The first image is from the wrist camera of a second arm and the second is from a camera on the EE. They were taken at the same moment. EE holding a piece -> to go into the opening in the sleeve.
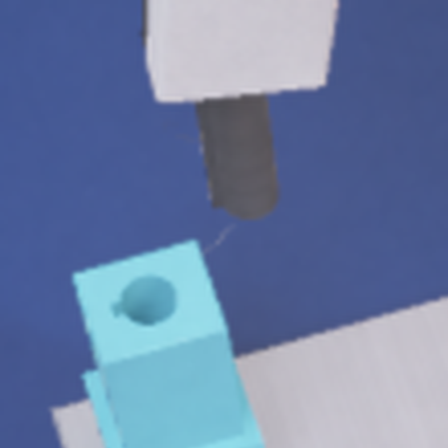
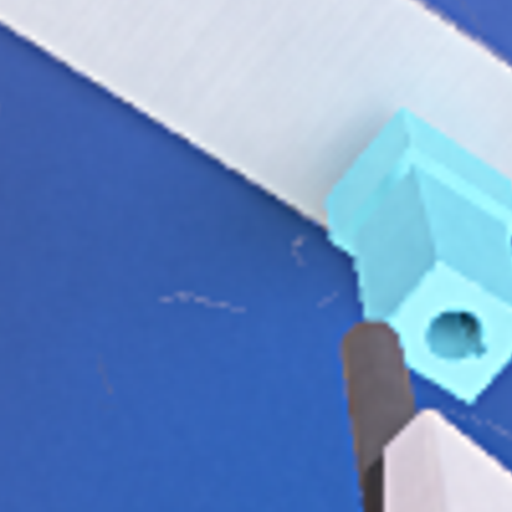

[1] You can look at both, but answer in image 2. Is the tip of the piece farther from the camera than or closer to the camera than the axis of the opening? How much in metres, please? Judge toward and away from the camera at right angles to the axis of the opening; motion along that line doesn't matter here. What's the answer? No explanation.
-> 0.0108 m closer
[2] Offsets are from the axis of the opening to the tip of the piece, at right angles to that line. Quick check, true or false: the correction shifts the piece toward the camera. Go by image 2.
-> False
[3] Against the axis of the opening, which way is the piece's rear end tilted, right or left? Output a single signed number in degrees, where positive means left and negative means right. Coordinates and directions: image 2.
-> 0
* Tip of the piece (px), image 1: (249, 195)
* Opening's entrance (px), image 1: (149, 300)
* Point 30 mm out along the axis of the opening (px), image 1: (117, 154)
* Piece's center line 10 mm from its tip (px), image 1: (242, 144)
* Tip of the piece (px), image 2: (371, 347)
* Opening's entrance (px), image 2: (454, 334)
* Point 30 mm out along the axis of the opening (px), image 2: (491, 484)
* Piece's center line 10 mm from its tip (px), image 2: (379, 397)
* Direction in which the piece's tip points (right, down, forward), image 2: [-0.11, -0.35, 0.93]
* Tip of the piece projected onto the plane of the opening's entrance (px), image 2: (359, 278)
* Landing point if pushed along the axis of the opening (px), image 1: (260, 266)
